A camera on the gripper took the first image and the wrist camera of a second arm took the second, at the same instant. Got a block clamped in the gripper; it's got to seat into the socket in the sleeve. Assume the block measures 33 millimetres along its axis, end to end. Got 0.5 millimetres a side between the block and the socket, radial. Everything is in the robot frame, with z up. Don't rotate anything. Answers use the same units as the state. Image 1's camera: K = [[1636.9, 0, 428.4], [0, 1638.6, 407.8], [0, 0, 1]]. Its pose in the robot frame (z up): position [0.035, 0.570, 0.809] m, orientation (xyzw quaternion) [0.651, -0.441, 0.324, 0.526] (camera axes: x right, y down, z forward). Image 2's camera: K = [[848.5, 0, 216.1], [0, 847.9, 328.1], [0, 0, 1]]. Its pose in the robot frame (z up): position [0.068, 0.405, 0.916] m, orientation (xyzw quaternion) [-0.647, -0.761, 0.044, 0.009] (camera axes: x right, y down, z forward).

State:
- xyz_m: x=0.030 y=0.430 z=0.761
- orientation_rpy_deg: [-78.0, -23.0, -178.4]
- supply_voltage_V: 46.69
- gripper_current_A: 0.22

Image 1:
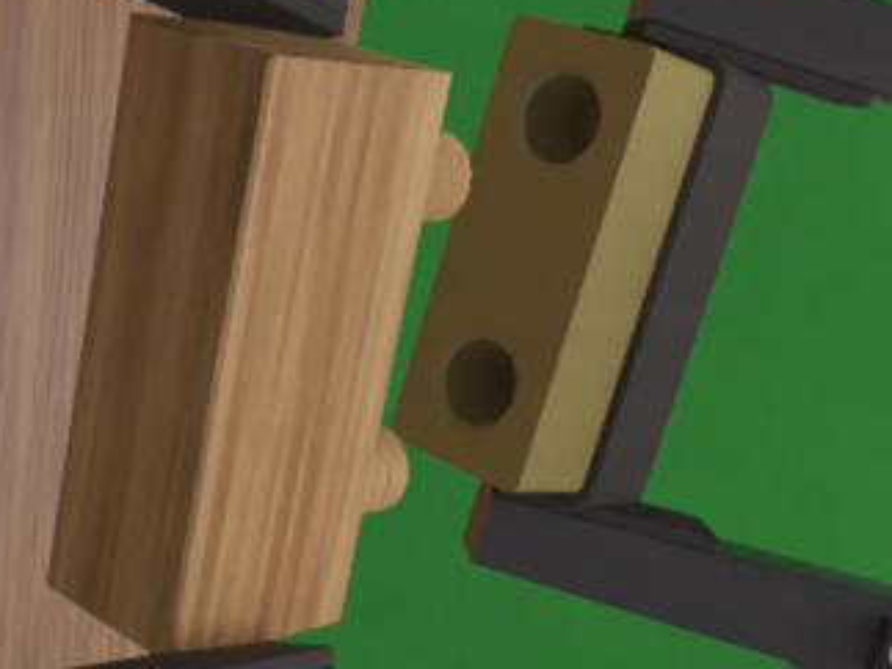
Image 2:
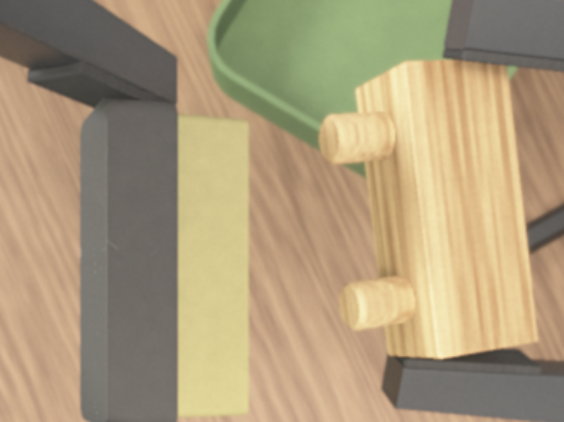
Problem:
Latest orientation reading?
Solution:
[-78.0, -23.0, -178.4]

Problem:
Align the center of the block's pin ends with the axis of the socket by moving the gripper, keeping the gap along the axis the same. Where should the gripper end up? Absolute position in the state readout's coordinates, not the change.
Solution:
x=0.038 y=0.430 z=0.756
